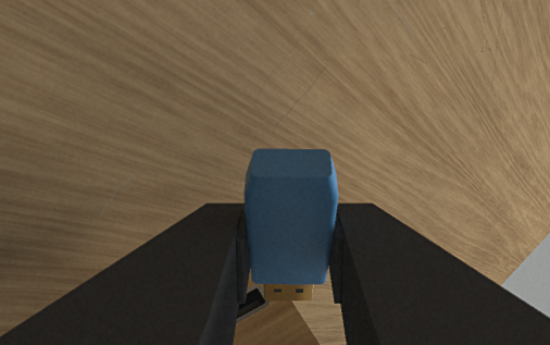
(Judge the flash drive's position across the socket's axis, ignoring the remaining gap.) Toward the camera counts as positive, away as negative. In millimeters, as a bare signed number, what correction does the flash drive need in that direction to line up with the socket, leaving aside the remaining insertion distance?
2.1
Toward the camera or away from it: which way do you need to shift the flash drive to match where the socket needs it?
Toward
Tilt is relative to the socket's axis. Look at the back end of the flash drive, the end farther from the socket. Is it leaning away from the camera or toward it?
Toward it
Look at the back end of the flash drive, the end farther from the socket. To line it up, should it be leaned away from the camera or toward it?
Away
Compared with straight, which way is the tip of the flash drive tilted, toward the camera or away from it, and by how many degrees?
Away from the camera, 5.0°
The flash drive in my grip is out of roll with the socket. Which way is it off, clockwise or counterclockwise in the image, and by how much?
Clockwise, by 32.0°.
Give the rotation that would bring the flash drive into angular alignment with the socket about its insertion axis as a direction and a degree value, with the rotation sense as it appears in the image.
anticlockwise 32.0 deg
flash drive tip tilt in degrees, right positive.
2.7
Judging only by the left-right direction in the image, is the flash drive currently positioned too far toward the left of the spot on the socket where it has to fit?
No
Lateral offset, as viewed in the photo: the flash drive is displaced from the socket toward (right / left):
Right
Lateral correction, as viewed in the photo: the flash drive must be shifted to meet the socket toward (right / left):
Left
